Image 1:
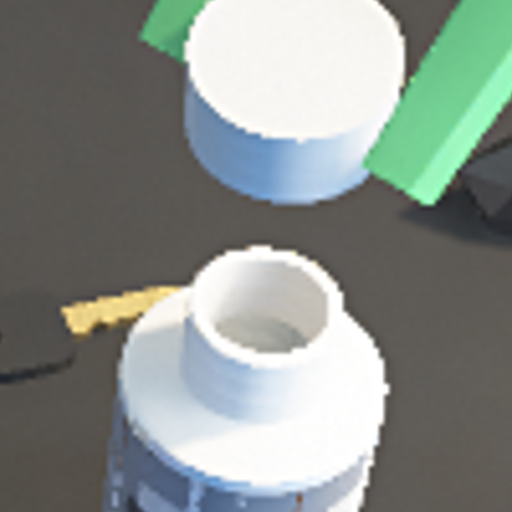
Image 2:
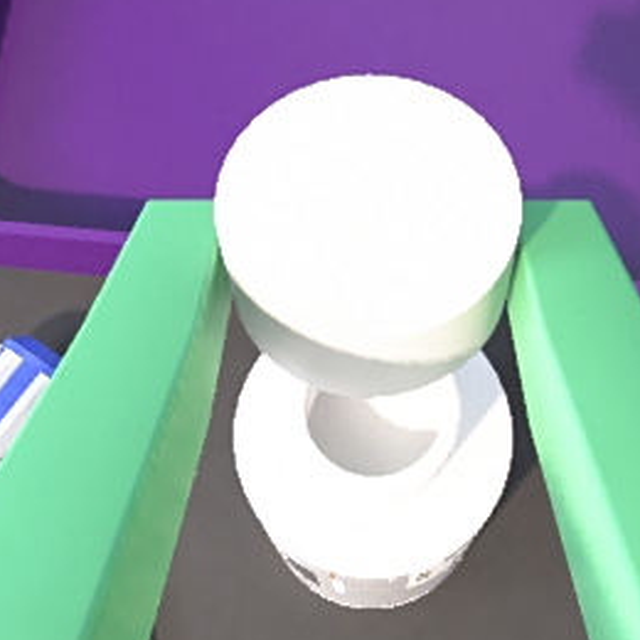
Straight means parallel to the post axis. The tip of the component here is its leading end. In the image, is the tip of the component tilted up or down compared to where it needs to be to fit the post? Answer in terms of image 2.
down

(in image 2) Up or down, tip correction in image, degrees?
Up 8.0°

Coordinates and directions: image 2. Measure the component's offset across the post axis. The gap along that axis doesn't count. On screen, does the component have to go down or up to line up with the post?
Down

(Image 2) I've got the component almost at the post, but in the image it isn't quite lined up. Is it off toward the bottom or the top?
top

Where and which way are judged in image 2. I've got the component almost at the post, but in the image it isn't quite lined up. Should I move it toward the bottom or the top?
bottom
